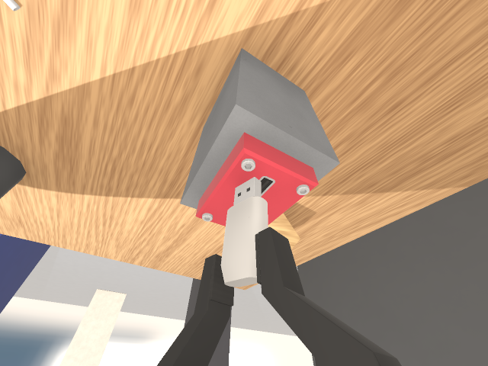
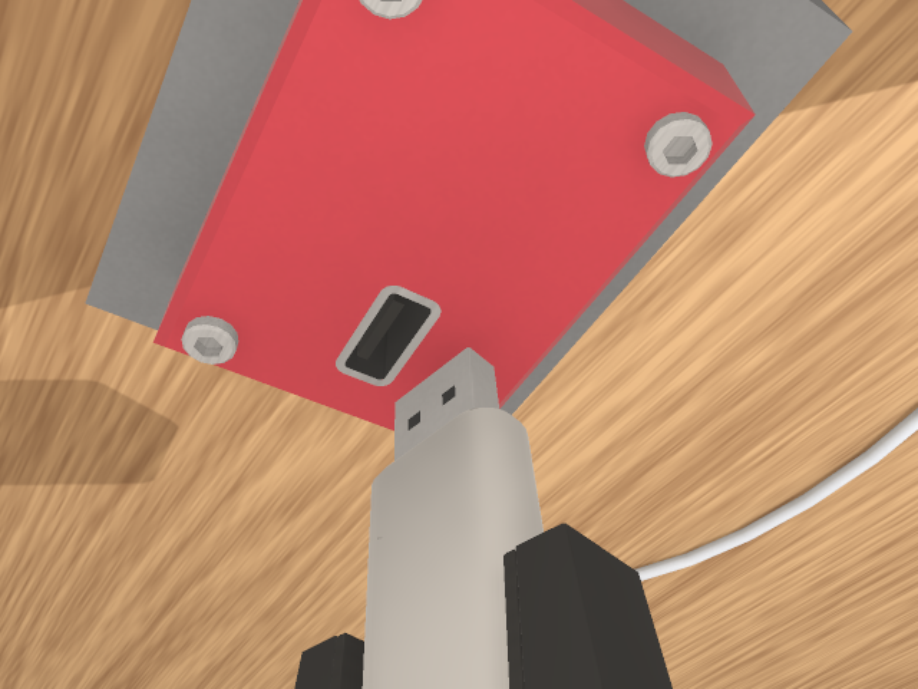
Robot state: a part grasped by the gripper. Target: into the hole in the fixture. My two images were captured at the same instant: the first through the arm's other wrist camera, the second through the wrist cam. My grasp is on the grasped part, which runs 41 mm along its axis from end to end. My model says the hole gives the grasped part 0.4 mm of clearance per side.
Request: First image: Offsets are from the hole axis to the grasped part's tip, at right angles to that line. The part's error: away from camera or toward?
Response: Toward the camera.
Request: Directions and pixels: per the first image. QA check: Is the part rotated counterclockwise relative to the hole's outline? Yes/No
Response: No
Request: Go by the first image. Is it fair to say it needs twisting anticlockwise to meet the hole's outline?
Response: Yes
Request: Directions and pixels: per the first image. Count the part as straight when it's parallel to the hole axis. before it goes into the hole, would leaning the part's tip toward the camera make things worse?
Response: yes
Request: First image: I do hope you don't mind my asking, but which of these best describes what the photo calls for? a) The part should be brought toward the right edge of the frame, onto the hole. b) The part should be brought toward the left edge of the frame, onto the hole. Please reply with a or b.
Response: a
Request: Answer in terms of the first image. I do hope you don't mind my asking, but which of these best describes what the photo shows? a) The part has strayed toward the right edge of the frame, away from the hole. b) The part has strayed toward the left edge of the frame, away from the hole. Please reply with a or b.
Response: b
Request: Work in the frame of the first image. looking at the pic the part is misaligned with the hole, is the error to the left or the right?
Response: to the left
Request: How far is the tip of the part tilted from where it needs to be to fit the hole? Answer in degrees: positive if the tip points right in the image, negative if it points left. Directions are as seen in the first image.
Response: +2°
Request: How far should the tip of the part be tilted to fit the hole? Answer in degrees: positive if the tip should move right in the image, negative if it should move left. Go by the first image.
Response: -2°
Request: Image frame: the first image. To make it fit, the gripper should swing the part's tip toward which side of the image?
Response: Left
